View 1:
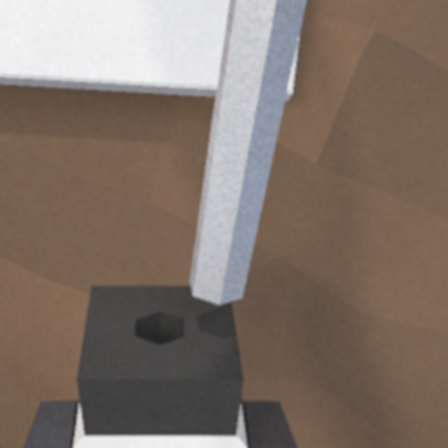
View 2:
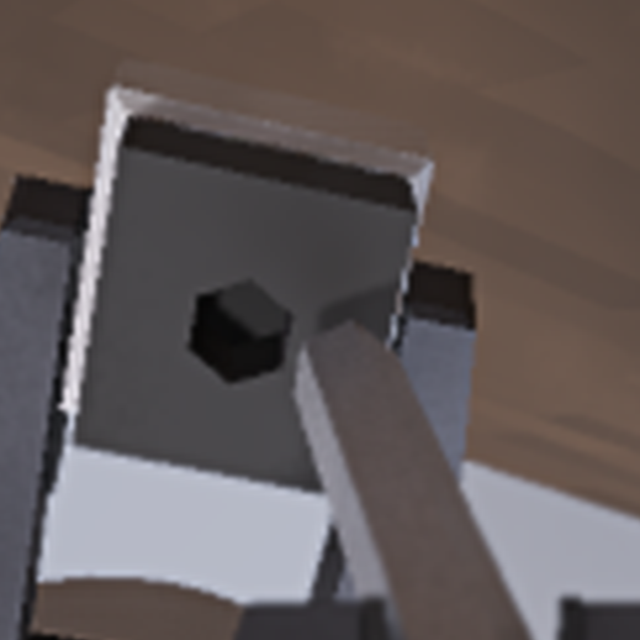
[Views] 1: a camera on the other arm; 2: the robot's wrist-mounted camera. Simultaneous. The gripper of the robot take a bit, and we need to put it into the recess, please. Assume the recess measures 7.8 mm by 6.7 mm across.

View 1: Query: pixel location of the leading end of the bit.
(215, 292)
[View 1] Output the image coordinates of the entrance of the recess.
(160, 327)
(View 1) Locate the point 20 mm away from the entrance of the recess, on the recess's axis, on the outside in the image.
(160, 176)
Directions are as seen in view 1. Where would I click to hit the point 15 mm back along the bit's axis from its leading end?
(236, 172)
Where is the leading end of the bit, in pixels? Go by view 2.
(344, 371)
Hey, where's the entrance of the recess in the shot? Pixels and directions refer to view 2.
(240, 332)
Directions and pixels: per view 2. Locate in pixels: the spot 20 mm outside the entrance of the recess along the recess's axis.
(234, 432)
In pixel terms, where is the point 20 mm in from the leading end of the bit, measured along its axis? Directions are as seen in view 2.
(386, 478)
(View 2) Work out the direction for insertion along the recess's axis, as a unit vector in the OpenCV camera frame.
[-0.07, -0.50, 0.87]
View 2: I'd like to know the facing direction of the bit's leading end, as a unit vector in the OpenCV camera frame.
[-0.17, -0.49, 0.86]
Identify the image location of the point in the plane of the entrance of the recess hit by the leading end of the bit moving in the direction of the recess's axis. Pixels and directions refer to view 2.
(342, 347)
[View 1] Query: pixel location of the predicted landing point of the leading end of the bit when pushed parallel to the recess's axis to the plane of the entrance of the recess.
(212, 325)
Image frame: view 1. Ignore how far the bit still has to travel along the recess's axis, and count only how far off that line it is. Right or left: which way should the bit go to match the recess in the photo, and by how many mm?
Left, 7 mm
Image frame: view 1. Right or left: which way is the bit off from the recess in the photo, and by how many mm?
Right, 7 mm
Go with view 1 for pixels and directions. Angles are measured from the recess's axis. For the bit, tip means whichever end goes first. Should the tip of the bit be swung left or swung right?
It should be swung right.
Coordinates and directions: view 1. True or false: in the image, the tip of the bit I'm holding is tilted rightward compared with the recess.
False
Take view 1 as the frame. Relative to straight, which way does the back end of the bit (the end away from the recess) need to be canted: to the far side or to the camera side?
Camera side
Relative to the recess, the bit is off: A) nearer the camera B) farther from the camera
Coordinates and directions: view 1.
B
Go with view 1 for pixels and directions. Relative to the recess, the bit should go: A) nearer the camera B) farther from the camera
A
